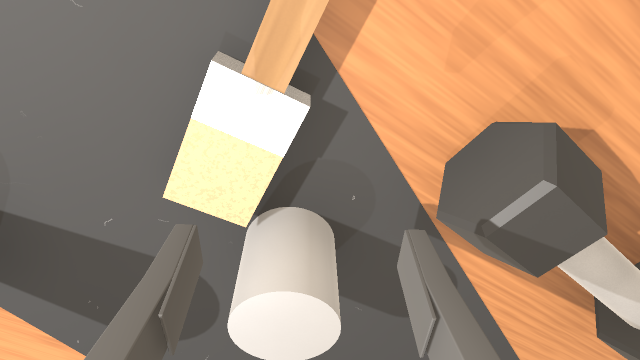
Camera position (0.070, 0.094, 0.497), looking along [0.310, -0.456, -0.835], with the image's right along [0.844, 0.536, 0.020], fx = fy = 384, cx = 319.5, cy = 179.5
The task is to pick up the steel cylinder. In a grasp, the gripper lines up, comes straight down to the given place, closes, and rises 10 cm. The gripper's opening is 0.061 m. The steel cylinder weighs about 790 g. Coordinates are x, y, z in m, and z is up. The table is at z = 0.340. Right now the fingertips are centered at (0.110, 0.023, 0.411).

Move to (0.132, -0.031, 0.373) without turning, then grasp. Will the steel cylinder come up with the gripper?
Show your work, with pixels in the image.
Open fingertips: (218, 280) and (348, 282)
Their height above the table: 0.033 m
Way in: clear.
The fingers overlap it by 0.022 m from their tips.
Width at the pads: 0.048 m
Once gripped, the pads press on it head-on.
Weight: about 790 g
Center of mass: (287, 280), 0.006 m horizontally from the middle of where it's gripped
The pads can hold that.
Answer: Yes
